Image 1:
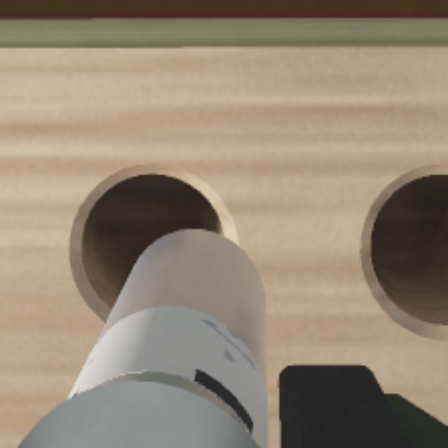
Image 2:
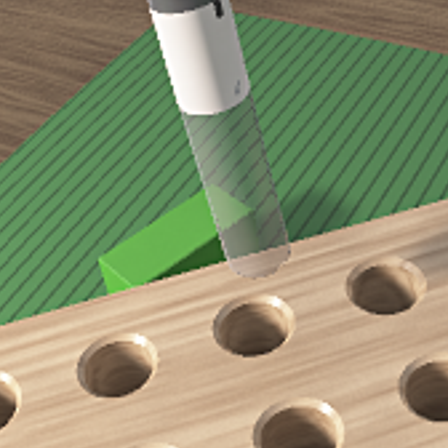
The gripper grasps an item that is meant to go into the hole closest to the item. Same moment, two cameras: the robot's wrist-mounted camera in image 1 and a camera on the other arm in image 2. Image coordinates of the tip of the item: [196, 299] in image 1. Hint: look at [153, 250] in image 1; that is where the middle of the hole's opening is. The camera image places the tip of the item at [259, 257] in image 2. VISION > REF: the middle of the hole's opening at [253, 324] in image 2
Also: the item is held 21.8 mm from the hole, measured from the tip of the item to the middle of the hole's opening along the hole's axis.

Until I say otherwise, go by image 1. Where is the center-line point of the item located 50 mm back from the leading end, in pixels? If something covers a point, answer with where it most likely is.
[168, 422]
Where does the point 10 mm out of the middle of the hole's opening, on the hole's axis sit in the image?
[155, 270]
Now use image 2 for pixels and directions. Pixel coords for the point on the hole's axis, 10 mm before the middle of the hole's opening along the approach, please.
[248, 296]
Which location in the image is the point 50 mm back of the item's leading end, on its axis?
[207, 71]
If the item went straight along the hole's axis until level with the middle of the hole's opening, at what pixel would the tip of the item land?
[269, 321]
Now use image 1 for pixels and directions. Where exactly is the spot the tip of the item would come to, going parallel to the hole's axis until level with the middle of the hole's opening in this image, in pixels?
[187, 254]
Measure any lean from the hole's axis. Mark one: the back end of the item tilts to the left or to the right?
left
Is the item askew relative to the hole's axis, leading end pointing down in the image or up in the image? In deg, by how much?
Down, 3 degrees
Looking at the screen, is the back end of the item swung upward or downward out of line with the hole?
upward
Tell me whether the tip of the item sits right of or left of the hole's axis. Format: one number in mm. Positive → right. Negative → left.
4.0
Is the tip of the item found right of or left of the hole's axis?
Right
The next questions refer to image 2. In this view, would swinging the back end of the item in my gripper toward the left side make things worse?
Yes
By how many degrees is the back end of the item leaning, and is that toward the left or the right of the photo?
6°, toward the left.
